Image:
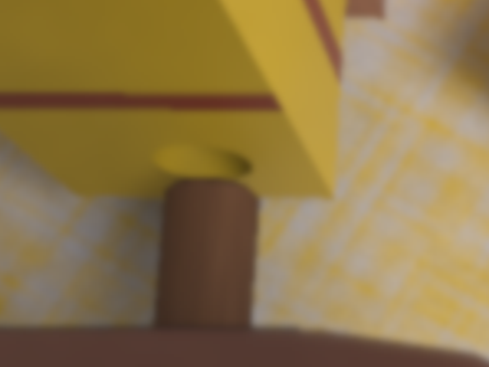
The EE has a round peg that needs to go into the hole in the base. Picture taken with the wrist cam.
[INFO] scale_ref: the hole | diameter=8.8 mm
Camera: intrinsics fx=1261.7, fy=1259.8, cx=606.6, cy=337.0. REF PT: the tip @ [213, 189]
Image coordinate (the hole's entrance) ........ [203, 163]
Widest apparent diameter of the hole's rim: 102 px
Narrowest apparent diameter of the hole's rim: 33 px
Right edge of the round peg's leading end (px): [253, 193]
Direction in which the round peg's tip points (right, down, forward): [0.00, -0.97, 0.23]
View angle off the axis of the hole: 70 degrees
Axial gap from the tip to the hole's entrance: 1.4 mm
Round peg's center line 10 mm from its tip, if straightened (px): [205, 293]
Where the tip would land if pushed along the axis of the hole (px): [214, 176]
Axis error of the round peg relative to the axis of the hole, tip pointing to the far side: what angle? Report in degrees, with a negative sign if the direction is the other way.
0
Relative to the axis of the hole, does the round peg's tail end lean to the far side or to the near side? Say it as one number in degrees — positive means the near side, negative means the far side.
0
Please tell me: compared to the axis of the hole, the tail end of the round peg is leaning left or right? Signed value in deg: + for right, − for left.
0
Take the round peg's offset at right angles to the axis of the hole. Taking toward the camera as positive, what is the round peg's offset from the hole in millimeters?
-3.2 mm
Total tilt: 0 degrees
